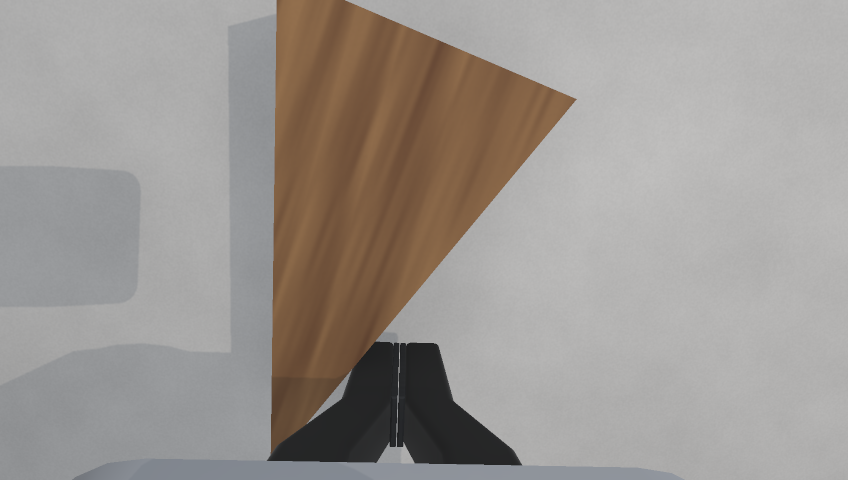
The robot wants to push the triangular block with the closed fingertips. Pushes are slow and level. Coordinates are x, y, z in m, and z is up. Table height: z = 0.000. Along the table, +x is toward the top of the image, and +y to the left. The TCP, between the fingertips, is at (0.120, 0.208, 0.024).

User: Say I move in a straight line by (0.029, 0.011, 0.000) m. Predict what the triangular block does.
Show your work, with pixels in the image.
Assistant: The push goes from (399, 363) to (355, 264).
In the image, it goes mostly up.
The center of mass is at (375, 187).
The push's line passes left of the center of mass.
Pushing up, left of the center of mass, turns it clockwise.
Answer: It slides, and turns clockwise by about 25° (seen from above).

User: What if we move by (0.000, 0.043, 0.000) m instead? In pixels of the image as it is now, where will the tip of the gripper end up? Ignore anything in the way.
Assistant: (244, 365)
